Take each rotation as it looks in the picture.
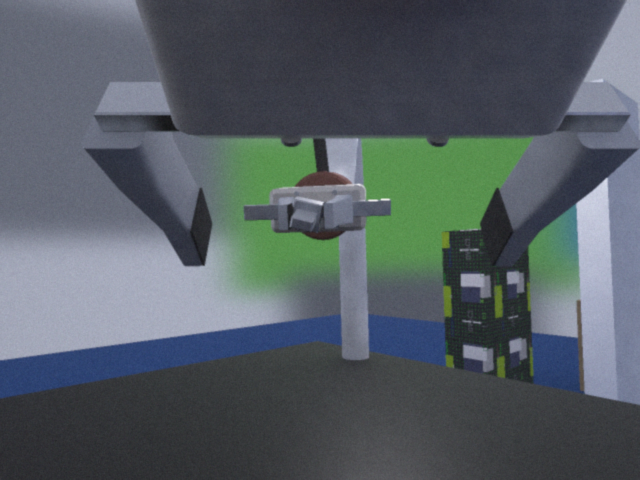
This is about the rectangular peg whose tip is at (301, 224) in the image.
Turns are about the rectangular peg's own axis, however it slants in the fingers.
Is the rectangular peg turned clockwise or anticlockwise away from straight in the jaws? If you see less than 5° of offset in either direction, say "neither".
clockwise
